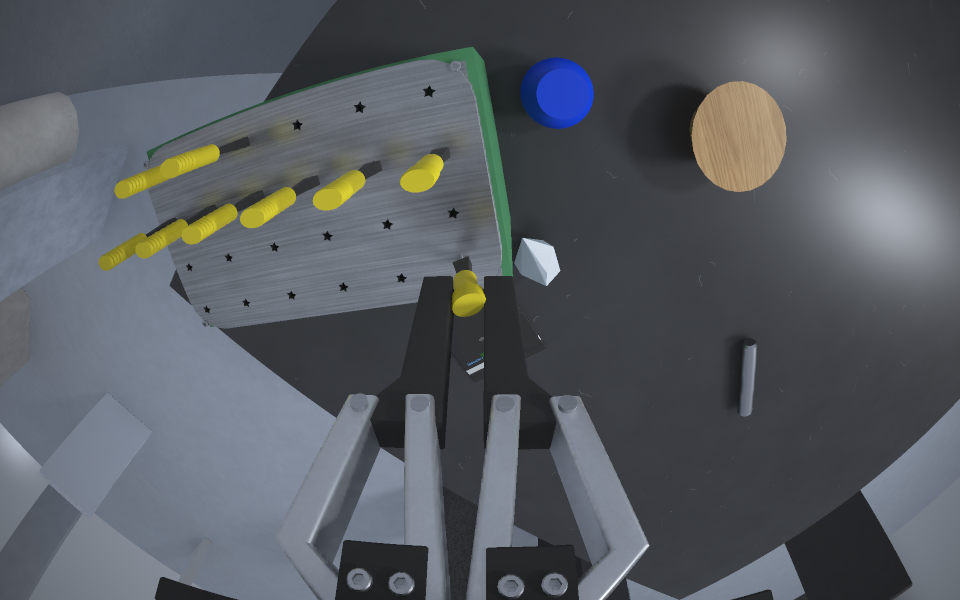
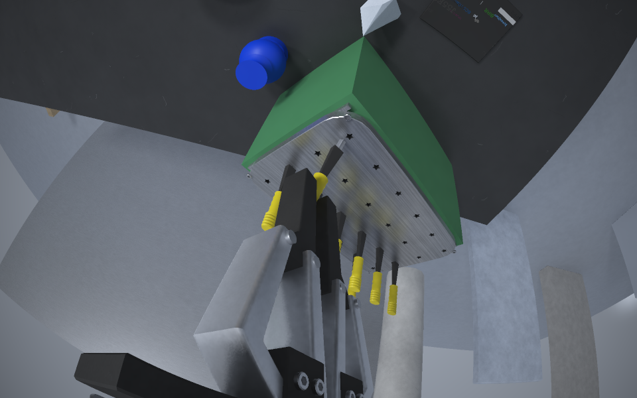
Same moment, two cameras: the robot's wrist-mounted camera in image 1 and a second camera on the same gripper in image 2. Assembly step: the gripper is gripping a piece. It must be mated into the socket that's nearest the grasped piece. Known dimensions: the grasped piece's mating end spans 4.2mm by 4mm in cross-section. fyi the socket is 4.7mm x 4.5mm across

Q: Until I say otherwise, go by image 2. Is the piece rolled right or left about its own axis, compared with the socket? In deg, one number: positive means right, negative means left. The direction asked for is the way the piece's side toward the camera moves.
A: -12

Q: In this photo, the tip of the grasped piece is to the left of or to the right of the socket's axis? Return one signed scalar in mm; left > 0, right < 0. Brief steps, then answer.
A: Leading end at (342, 141), socket at (349, 136)
Gap along the axis ≈ 0.8 mm
Pushed straight in, it lands at (342, 140)
Its miss has a component of 6.0 px left
Scale that way ≈ 1.63 px/mm
Offset = 6.0 / 1.63 = 3.7 mm
Answer: 3.7

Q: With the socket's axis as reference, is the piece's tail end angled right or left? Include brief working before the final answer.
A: Leading end at (342, 141)
30 mm back along its center line: (324, 172)
If it were straight, that would be at (335, 175)
The difference has a component of 11.1 px left
At about 1.84 px/mm, that's 11.1 / 1.84 = 6.0 mm
Its tail end leans asin(6.0 / 30) = 12° that way, so its leading end points right
Answer: left

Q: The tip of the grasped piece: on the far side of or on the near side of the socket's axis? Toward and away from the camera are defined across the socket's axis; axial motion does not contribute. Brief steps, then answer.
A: Image 2: leading end at (342, 141), socket at (349, 136)
Image 1: leading end at (461, 258), socket at (464, 269)
Let g be the gap along the axis, d the offset away from image 2's camera, and s the offset to the right in image 2
s ≈ -3.6 mm
In image 2 it looks 3.6 mm out along the axis: 0.61 g + 0.79 d + 0.01 s = 3.6
In image 1 it looks -4.3 mm out along the axis: 0.41 g - 0.39 d + 0.83 s = -4.3
Solving: g = 0.7 mm, d = 4.1 mm
Answer: far side
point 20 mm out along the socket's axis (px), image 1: (460, 288)
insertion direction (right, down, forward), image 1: [0.04, -0.46, 0.89]
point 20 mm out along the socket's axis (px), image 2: (345, 158)
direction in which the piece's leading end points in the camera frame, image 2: [0.38, -0.70, 0.61]
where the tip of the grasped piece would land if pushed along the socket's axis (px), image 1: (461, 258)

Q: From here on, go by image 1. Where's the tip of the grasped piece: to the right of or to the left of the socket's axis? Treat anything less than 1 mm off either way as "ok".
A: left

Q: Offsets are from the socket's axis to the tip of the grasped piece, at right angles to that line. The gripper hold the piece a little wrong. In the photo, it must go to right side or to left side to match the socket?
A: Right side

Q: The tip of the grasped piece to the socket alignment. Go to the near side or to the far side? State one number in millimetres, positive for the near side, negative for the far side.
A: -5.0

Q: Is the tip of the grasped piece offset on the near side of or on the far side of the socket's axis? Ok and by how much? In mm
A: near side, 5.0 mm

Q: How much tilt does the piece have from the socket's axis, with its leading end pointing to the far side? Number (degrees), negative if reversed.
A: 11
